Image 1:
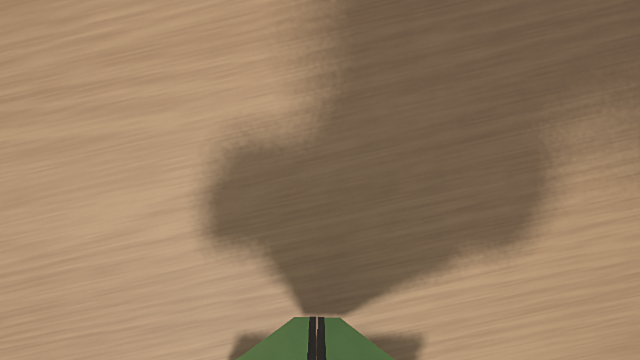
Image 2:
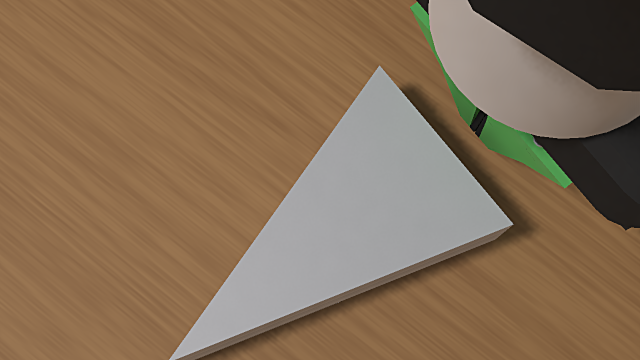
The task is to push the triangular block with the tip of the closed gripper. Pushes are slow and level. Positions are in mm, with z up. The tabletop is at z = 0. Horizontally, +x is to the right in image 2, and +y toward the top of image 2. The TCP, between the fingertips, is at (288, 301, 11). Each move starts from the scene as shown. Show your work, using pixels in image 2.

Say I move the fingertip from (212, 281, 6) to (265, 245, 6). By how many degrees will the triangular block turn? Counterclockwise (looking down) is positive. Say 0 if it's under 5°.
Center of mass: (353, 222)
Path: (232, 191) to (409, 311)
Looking along the push, its line passes 11 mm right of the center of mass.
Pushing on the right turns it counterclockwise.
Answer: 66

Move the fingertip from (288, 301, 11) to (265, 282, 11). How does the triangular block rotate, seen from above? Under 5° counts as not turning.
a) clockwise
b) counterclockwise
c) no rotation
Center of mass: (353, 222)
Path: (486, 123) to (409, 183)
Looking along the push, its line passes 1 mm left of the center of mass.
That leaves almost no lever to turn it.
Answer: c

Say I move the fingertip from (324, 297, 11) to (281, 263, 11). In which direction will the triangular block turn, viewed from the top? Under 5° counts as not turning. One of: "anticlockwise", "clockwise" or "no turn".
Center of mass: (353, 222)
Path: (604, 136) to (467, 248)
Looking along the push, its line passes 26 mm left of the center of mass.
Pushing on the left turns it clockwise.
Answer: clockwise

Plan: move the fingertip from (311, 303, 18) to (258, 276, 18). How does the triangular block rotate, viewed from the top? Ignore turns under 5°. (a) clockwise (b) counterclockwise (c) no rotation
Center of mass: (353, 222)
Path: (566, 110) to (390, 201)
The line of the push goes through the center of mass.
That leaves almost no lever to turn it.
Answer: c

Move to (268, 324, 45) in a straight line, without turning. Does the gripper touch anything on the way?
Path of the gripper's tip: (486, 123) to (430, 7)
Height above the table: 11 mm to 45 mm
Nothing is in the way.
Answer: No

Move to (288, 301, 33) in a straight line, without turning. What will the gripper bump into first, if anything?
Path of the gripper's tip: (486, 123) to (500, 102)
Height above the table: 11 mm to 33 mm
Nothing is in the way.
Answer: Nothing
